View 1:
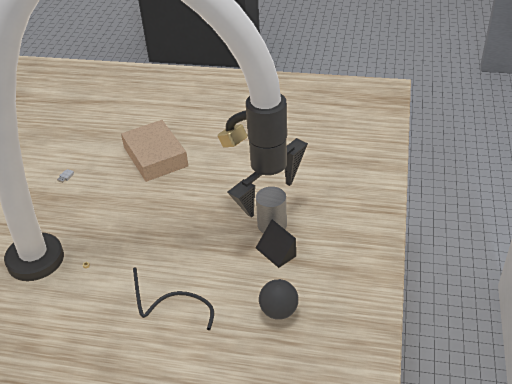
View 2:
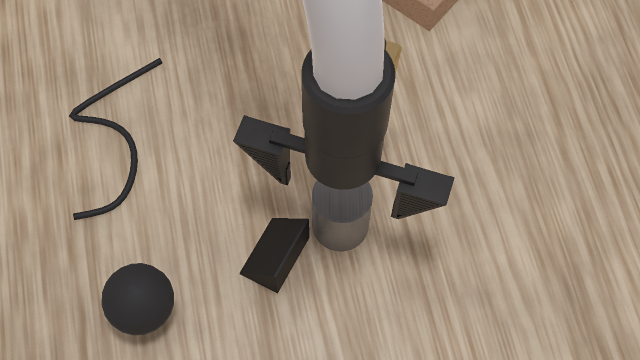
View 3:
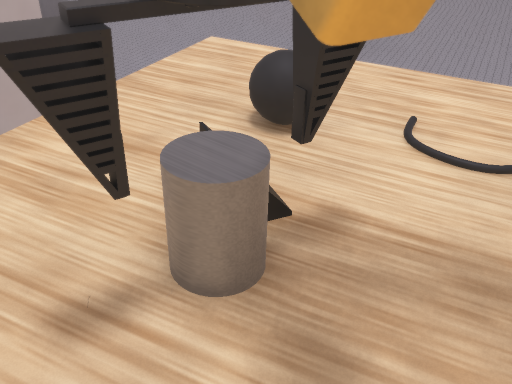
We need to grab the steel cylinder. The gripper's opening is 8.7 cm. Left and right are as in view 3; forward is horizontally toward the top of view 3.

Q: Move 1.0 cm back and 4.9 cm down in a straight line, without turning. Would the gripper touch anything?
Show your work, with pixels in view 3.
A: Path of the gripper's tip: [219, 163] to [219, 261]
Height above the table: 5.8 cm to 0.9 cm
Nothing is in the way.
Answer: No
